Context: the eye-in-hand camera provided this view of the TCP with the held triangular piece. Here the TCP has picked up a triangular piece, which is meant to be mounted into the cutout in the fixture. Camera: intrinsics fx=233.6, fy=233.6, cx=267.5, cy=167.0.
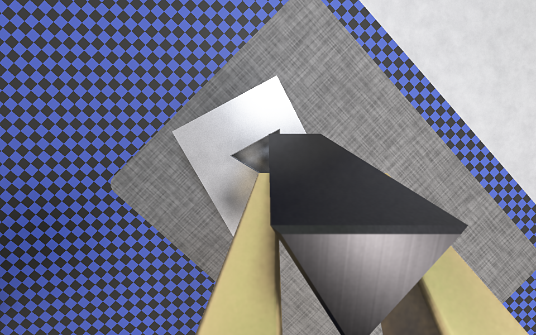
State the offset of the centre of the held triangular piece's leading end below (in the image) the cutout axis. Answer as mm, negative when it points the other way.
-6.4
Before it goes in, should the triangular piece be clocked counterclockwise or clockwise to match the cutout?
counterclockwise
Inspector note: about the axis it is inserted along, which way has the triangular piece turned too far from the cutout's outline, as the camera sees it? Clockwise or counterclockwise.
clockwise
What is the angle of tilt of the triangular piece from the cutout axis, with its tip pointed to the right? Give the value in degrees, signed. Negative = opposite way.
4.6
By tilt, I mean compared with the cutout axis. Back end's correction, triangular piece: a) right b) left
a
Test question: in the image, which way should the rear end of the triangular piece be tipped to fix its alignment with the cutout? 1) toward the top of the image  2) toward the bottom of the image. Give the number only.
1
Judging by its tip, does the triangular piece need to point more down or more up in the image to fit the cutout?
down
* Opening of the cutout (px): [263, 156]
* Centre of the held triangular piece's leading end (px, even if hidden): [293, 148]
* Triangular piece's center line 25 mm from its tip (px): [298, 155]
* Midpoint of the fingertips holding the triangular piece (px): [319, 183]
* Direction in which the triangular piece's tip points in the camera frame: [0.00, -0.27, 0.96]
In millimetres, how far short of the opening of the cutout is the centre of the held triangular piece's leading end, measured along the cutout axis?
Can't tell exactly when looking along the axis: probably 0 to 17 mm. A look from the side would settle it.
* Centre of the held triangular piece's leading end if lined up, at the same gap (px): [263, 156]
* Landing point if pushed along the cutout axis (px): [291, 148]
